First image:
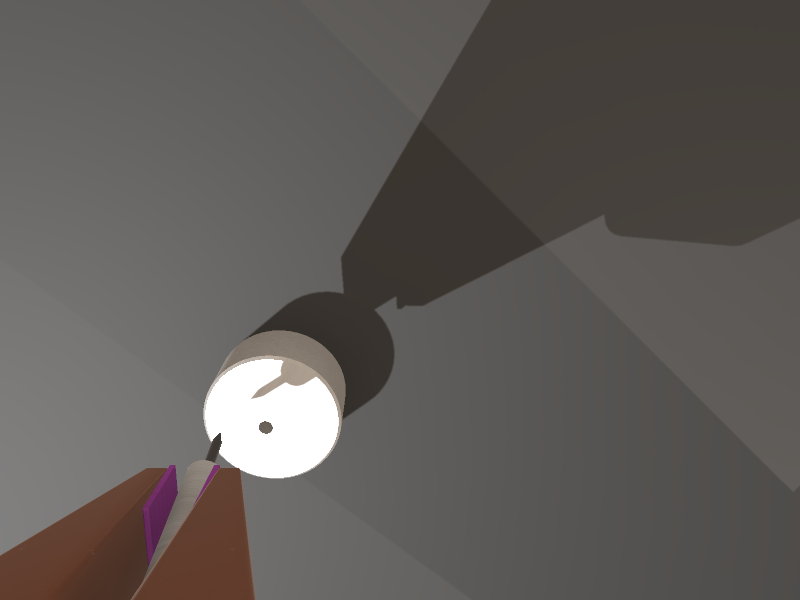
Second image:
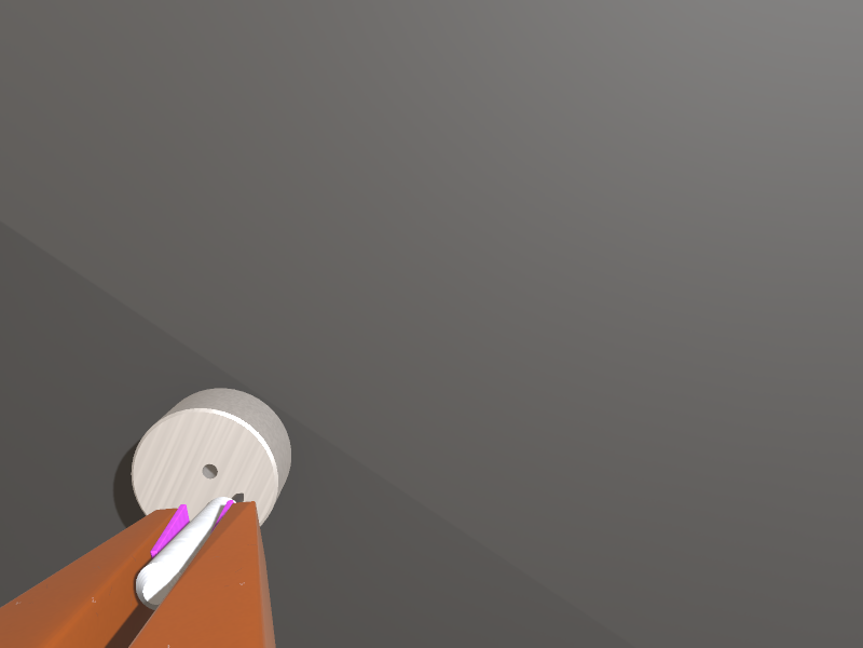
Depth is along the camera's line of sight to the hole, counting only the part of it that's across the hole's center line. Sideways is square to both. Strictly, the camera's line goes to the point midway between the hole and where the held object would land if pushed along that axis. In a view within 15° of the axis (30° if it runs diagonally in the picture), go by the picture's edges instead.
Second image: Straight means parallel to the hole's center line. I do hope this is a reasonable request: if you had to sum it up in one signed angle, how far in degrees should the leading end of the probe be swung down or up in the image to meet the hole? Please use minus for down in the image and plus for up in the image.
+7°
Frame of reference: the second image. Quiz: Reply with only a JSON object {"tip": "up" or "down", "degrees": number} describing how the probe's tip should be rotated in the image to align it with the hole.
{"tip": "up", "degrees": 7}
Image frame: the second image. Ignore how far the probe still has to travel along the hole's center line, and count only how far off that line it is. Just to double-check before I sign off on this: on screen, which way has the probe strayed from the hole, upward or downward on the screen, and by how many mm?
Downward, 2.0 mm
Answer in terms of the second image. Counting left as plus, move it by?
9.7 mm
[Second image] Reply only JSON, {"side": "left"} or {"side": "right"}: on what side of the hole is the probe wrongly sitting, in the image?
{"side": "right"}
